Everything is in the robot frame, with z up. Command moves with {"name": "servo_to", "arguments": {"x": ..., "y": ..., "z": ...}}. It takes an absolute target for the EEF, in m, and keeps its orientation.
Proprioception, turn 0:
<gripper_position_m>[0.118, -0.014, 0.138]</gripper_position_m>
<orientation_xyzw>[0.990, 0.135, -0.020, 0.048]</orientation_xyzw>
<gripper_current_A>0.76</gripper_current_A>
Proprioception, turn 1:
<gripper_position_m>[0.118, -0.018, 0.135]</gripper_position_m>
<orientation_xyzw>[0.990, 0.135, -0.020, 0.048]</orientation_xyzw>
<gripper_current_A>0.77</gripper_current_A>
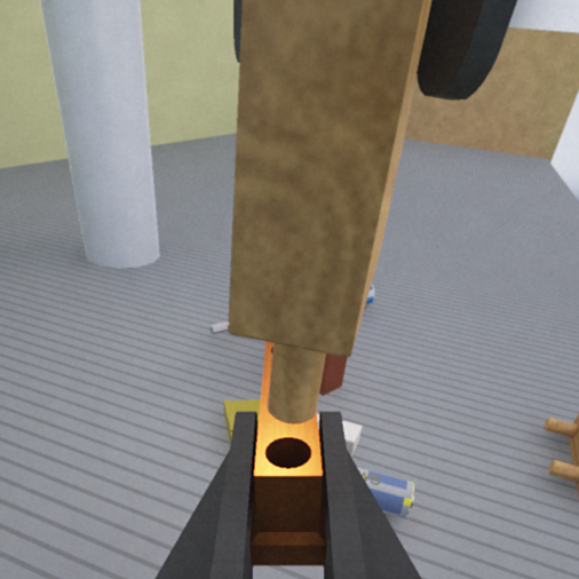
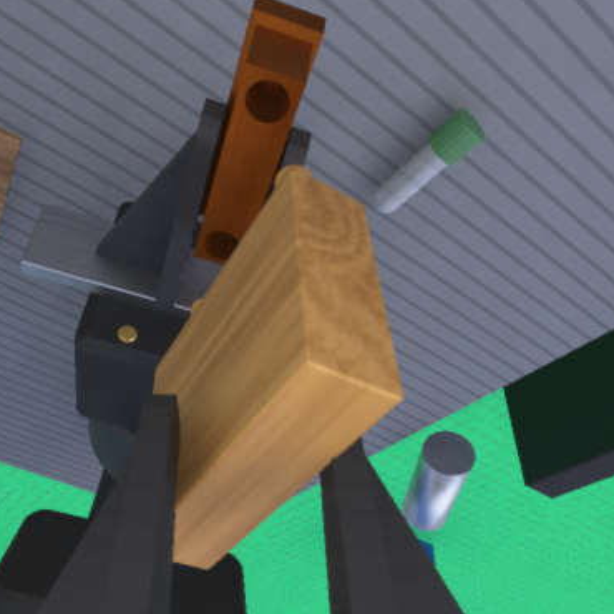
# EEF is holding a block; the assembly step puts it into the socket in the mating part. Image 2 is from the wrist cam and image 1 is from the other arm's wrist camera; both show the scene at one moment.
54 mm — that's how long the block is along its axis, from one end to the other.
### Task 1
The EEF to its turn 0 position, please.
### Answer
{"name": "servo_to", "arguments": {"x": 0.118, "y": -0.014, "z": 0.138}}
